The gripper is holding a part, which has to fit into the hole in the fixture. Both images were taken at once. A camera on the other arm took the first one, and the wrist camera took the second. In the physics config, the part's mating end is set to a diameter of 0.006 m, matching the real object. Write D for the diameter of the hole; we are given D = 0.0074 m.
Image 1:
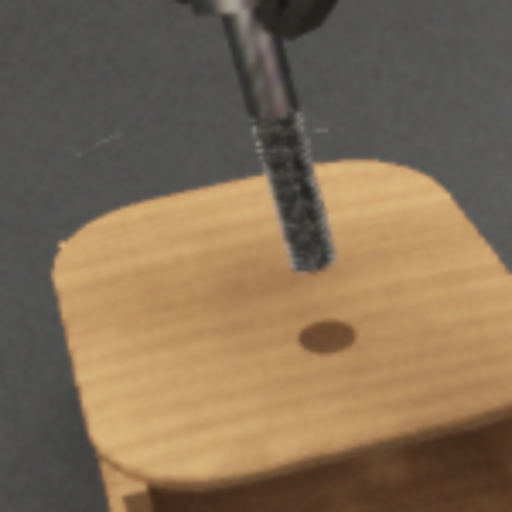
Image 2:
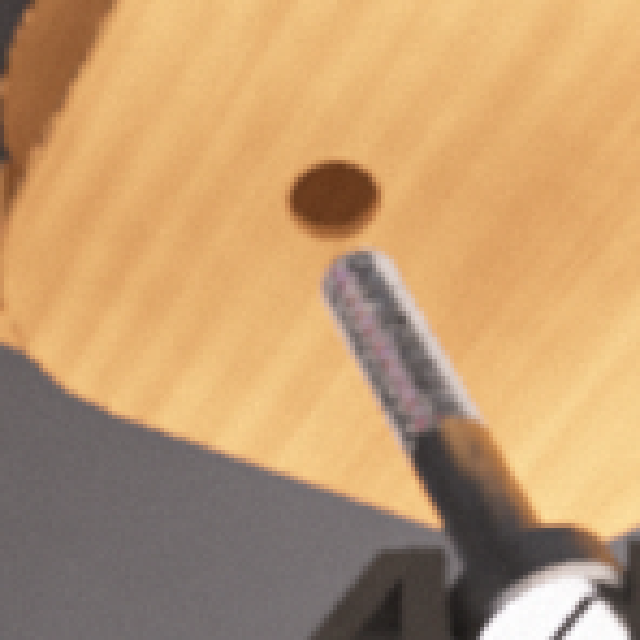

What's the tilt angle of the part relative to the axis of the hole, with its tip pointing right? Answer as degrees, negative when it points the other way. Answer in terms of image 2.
-11
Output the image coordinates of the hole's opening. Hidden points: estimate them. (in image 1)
(327, 336)
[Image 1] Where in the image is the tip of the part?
(314, 263)
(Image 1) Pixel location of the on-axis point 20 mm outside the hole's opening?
(314, 201)
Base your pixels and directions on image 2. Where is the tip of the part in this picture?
(356, 279)
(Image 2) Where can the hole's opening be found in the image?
(334, 201)
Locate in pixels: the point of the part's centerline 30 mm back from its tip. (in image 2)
(504, 547)
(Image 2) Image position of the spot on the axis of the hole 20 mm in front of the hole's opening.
(365, 360)
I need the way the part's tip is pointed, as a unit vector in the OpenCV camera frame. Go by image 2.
[-0.36, -0.69, 0.63]
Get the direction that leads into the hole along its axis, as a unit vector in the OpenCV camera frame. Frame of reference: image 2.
[-0.17, -0.73, 0.67]
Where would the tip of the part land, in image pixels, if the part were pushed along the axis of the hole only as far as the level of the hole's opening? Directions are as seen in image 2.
(339, 193)
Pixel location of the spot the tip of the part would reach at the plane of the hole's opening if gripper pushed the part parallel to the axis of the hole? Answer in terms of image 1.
(321, 338)
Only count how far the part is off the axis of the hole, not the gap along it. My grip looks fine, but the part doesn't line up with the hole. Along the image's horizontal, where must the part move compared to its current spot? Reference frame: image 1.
To the right of it.
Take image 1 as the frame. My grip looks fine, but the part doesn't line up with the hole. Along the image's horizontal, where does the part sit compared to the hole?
To the left of it.
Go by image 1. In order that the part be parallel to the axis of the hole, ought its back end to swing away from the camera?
No
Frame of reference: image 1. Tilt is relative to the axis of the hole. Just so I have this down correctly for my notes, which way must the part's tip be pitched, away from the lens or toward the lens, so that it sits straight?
Away
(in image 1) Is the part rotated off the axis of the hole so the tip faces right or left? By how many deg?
Right, 8°
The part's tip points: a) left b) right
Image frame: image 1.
b
